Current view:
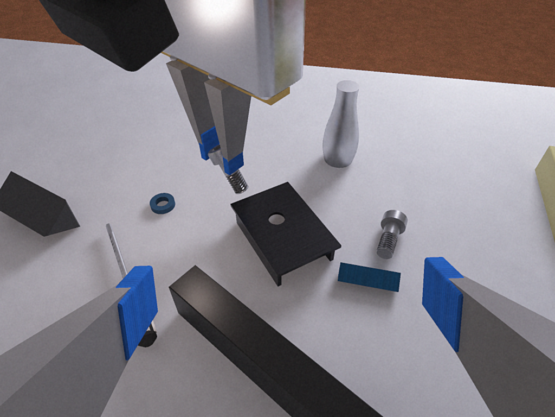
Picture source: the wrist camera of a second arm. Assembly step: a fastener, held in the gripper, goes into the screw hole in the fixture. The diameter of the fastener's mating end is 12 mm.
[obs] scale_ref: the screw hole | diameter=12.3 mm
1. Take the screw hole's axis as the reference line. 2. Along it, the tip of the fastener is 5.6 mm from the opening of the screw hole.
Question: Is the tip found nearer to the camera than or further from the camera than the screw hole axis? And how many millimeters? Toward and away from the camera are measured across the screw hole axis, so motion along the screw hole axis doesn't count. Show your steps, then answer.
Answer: Tip at (242, 190), screw hole at (276, 218)
Gap along the axis ≈ 5.6 mm
Pushed straight in, it lands at (242, 195)
Its miss has a component of 24.7 px further from the camera
Scale that way ≈ 0.96 px/mm
Offset = 24.7 / 0.96 = 25.7 mm
=> further, 25.7 mm
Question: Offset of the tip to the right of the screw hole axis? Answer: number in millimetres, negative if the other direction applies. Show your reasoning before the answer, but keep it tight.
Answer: Tip at (242, 190), screw hole at (276, 218)
Gap along the axis ≈ 5.6 mm
Pushed straight in, it lands at (242, 195)
Its miss has a component of 32.8 px to the left
Scale that way ≈ 1.32 px/mm
Offset = 32.8 / 1.32 = 24.8 mm
=> -24.8
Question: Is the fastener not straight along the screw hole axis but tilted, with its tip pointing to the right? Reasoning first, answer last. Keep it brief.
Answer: Tip at (242, 190)
30 mm back along its center line: (223, 156)
If it were straight, that would be at (239, 159)
The difference has a component of 16.5 px to the left
At about 1.39 px/mm, that's 16.5 / 1.39 = 11.9 mm
Its top leans asin(11.9 / 30) = 23° that way, so its tip points to the right
=> yes
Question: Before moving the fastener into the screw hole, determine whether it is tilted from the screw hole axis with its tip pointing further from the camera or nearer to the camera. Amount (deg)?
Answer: nearer, 21 degrees
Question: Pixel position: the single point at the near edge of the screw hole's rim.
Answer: (277, 224)
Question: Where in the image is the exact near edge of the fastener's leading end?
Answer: (240, 193)
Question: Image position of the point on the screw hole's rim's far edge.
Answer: (276, 212)
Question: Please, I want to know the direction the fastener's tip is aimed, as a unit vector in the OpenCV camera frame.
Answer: [0.42, 0.81, 0.41]
